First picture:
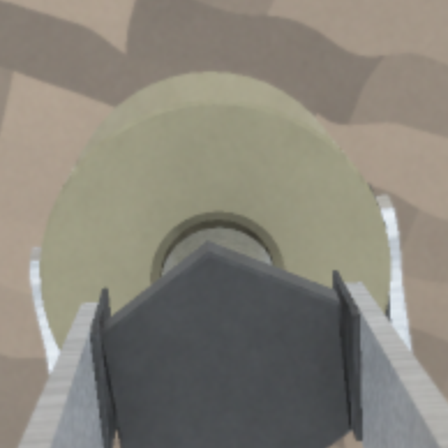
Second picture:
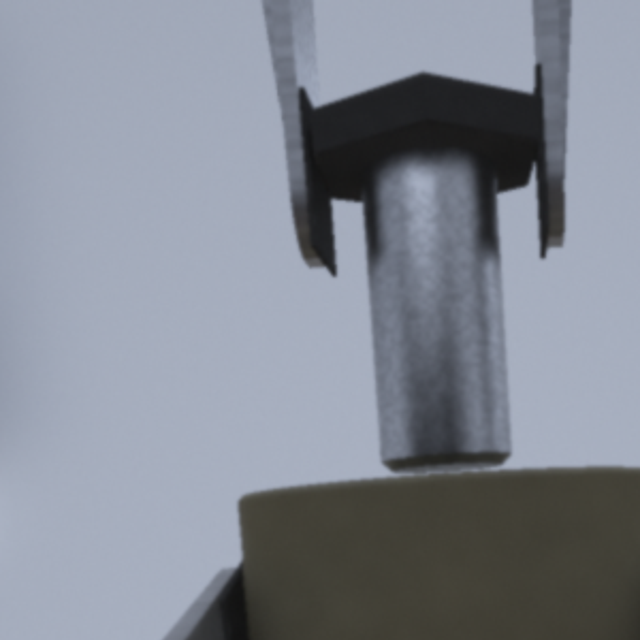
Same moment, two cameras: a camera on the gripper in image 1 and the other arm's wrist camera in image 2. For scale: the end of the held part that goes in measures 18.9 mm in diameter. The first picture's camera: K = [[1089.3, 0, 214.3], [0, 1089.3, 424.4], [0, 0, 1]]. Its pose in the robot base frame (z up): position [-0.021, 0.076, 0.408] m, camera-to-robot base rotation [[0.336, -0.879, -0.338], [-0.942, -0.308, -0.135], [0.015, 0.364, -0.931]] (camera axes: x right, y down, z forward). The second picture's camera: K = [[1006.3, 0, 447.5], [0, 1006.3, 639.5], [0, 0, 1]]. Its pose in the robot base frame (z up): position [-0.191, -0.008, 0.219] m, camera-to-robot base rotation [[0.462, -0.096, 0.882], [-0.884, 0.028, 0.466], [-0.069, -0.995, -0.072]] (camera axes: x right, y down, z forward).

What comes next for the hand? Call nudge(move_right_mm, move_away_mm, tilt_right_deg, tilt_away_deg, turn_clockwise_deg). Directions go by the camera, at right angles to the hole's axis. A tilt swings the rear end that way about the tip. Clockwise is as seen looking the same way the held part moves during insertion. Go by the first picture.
nudge(0.0, 0.0, 0, 0, 0)
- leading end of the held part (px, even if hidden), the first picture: [218, 282]
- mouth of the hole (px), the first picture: [218, 278]
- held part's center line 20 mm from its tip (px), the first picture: [222, 319]
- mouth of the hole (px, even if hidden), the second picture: [448, 485]
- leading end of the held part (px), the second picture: [447, 468]
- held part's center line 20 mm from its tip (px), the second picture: [438, 325]
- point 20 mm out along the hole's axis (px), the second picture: [439, 343]
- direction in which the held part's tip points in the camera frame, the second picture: [0.06, 0.99, 0.11]
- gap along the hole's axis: 2 mm
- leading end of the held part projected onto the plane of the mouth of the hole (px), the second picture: [448, 485]
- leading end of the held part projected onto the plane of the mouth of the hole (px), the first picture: [218, 278]
